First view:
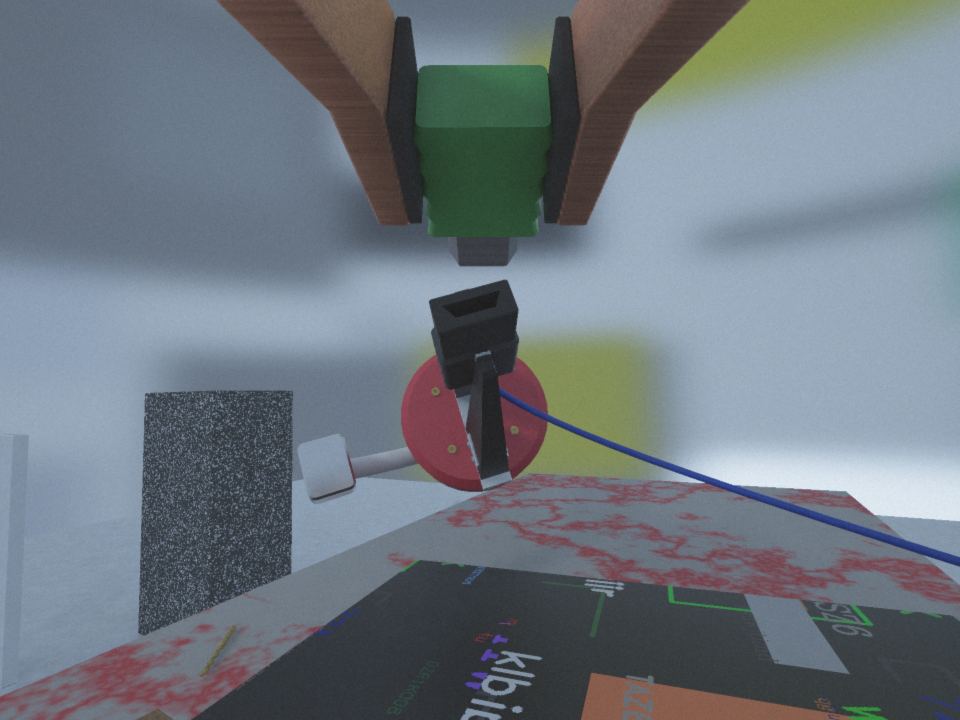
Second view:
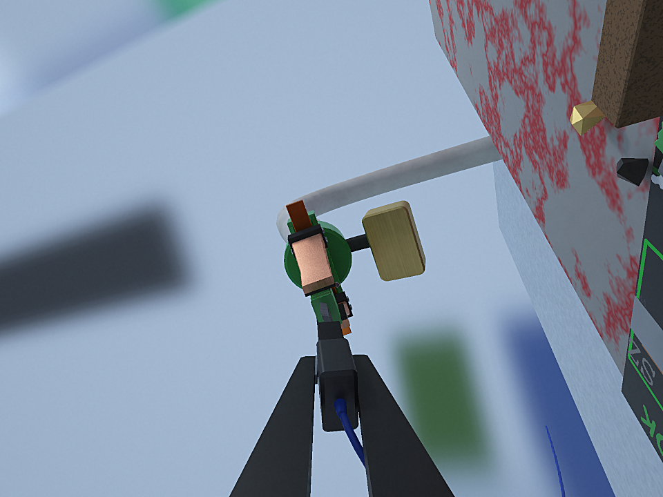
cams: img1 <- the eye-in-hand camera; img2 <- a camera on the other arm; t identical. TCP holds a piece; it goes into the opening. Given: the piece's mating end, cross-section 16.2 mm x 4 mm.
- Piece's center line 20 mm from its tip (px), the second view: (326, 311)
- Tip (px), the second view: (328, 325)

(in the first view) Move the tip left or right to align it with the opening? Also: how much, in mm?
2.8 mm left

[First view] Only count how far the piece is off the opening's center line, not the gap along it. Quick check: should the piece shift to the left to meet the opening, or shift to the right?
It should shift to the left.
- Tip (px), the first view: (483, 259)
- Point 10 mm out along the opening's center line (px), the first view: (472, 287)
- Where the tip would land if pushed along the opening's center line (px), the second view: (333, 347)

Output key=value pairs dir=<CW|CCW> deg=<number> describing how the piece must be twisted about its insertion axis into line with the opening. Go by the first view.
dir=CCW deg=17
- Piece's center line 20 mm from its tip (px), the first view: (483, 203)
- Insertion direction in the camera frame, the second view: [0.07, 0.24, -0.97]
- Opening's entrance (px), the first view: (473, 305)

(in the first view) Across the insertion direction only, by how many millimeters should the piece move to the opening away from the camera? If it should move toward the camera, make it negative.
+1.1 mm
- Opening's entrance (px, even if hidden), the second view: (329, 343)

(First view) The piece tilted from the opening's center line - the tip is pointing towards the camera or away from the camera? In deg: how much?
0°
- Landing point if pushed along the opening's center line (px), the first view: (483, 308)

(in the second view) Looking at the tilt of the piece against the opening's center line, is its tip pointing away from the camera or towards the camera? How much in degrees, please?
0°
